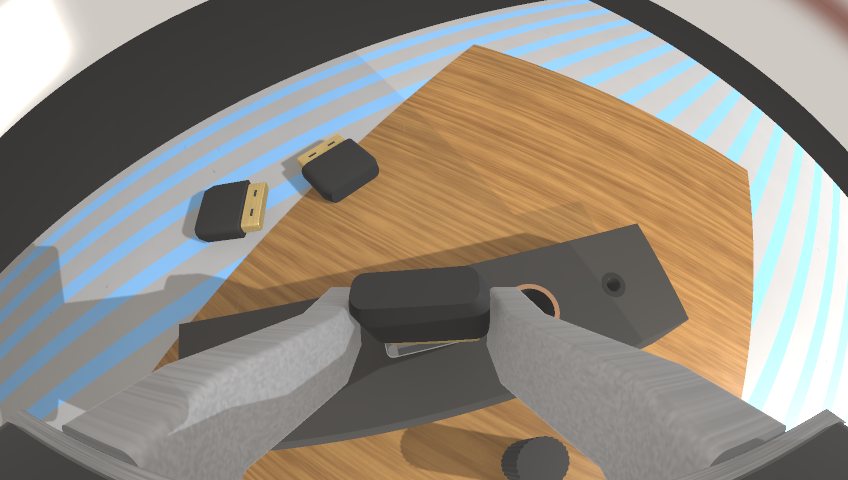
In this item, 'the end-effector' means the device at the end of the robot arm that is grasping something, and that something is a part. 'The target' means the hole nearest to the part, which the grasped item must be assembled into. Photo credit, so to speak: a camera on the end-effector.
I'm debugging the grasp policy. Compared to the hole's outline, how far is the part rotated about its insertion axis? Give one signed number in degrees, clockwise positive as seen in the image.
14°

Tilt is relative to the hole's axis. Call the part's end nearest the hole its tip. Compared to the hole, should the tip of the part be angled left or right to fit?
Left.

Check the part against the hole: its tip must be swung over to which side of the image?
Left

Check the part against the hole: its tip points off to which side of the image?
Right

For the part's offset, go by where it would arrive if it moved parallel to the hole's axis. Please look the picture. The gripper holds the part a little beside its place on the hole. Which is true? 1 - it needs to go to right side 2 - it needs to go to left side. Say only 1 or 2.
2

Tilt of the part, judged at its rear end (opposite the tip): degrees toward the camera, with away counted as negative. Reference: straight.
3°
